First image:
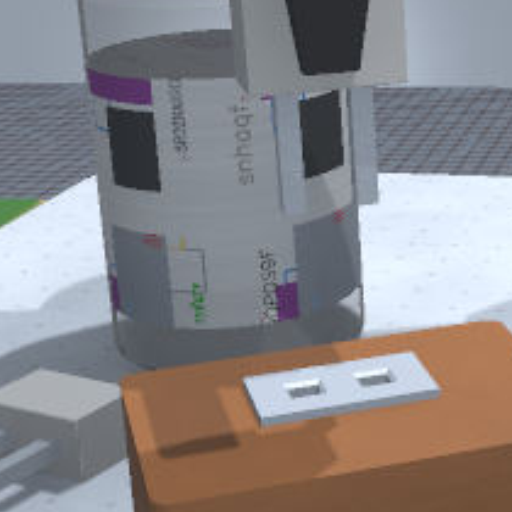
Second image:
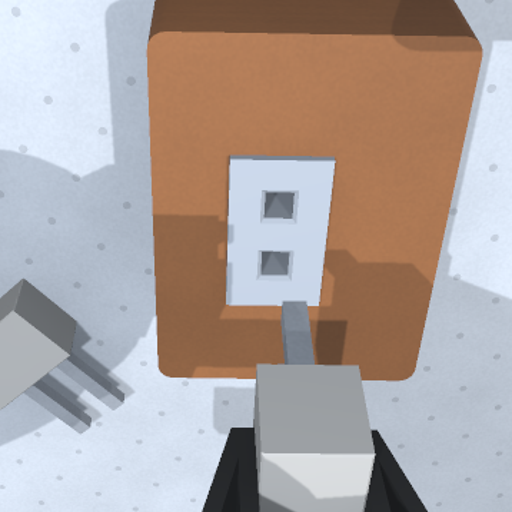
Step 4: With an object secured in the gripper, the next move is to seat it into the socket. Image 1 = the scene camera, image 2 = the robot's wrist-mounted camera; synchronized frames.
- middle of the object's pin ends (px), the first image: [329, 206]
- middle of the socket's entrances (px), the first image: [340, 383]
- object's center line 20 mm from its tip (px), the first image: [321, 86]
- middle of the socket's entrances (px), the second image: [277, 237]
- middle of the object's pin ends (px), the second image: [290, 342]
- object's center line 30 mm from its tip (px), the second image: [304, 484]
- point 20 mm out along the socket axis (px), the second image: [282, 301]
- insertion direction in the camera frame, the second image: [0.00, -0.67, 0.74]
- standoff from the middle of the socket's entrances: 31.4 mm
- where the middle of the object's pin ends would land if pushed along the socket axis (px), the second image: [280, 236]
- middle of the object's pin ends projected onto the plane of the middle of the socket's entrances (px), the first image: [341, 384]
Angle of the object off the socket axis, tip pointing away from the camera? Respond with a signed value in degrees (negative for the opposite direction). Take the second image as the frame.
0
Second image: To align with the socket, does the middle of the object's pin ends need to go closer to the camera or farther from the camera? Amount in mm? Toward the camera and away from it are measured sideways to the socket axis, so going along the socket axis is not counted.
farther, 0.1 mm
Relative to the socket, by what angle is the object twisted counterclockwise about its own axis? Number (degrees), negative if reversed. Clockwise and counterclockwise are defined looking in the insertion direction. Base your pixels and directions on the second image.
0
